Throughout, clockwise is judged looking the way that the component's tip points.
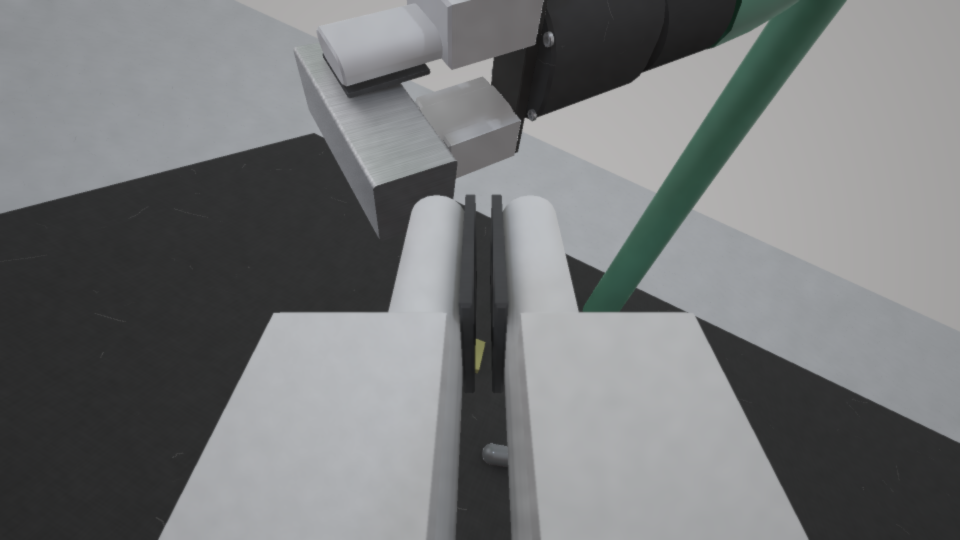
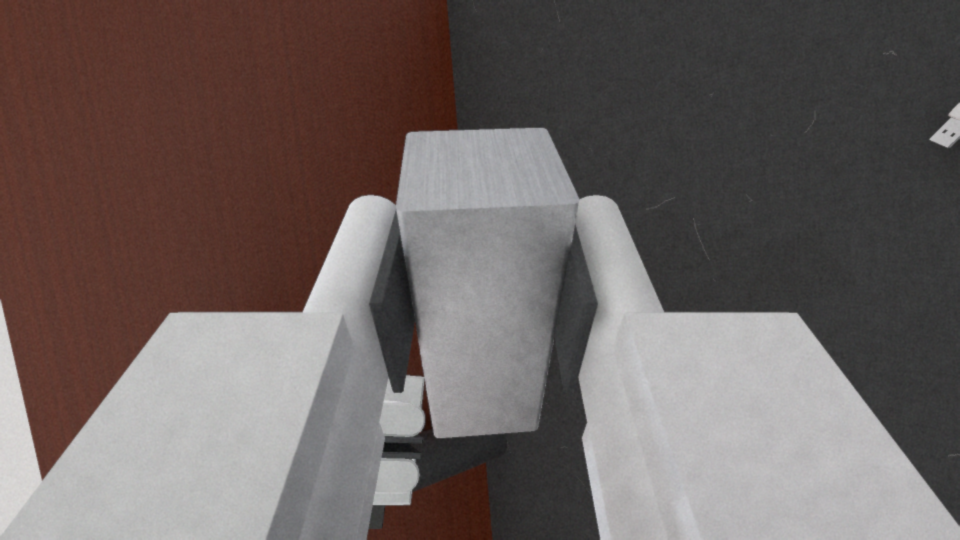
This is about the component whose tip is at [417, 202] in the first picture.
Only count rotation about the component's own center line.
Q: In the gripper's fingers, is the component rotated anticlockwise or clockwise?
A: anticlockwise

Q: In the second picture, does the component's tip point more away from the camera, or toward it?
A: away
